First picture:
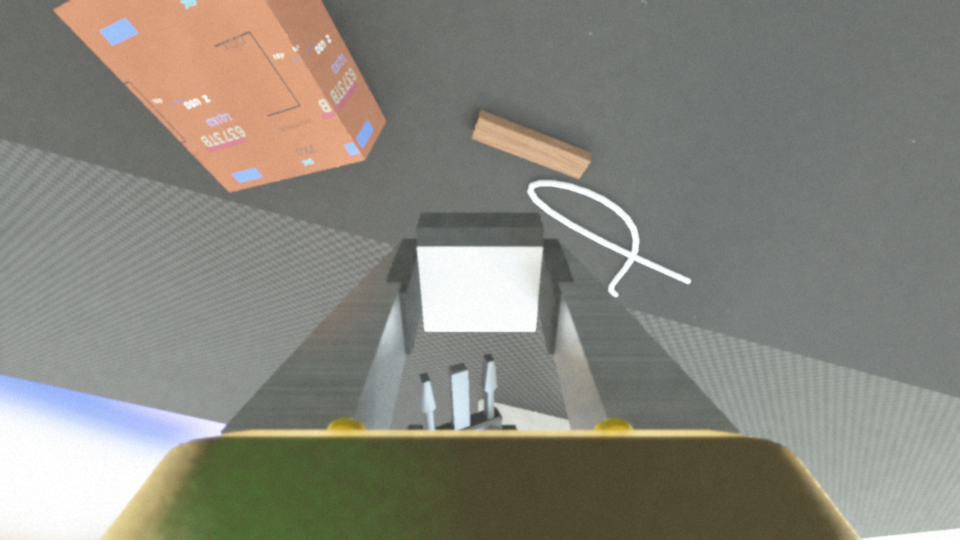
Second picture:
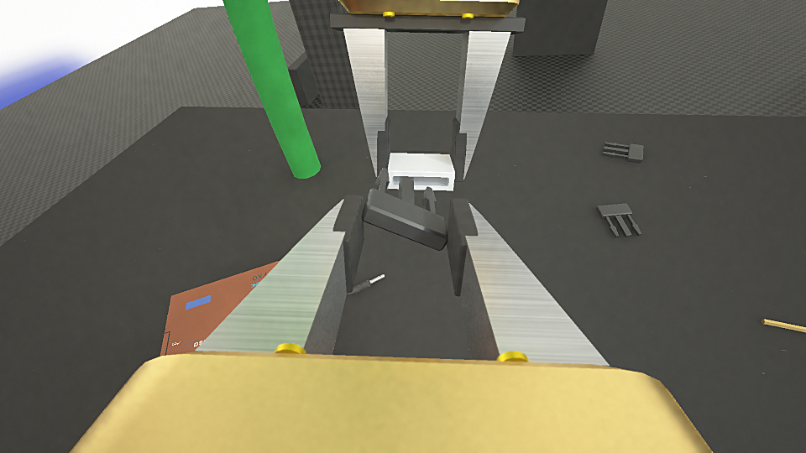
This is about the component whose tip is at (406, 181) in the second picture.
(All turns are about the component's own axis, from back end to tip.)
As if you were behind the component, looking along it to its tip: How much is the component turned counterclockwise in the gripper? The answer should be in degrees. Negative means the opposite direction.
-23
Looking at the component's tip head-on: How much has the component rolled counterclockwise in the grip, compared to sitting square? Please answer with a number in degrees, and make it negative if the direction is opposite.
23
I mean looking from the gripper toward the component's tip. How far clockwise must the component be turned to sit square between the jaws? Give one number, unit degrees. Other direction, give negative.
-23
